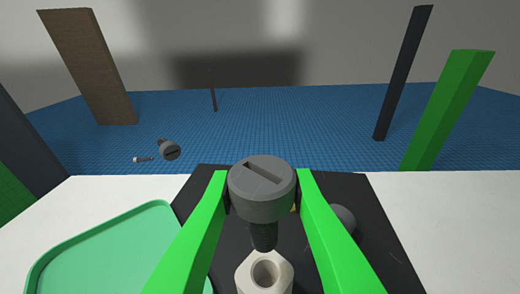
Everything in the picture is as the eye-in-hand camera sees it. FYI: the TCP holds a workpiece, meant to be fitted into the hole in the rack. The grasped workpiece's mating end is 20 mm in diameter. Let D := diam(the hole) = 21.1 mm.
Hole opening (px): (265, 271)
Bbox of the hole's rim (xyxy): [252, 258, 278, 286]
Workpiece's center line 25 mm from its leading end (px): (263, 218)
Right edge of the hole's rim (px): (278, 271)
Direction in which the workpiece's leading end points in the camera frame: [0.04, 0.85, 0.53]
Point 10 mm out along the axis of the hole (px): (265, 265)
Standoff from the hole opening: 36.7 mm
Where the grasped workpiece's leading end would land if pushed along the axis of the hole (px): (265, 265)
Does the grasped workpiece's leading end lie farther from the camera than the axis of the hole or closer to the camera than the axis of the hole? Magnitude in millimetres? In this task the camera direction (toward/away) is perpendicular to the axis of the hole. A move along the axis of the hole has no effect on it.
4.4 mm farther
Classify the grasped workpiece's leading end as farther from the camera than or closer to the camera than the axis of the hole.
Farther
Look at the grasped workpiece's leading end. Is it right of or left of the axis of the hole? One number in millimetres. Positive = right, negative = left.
0.0
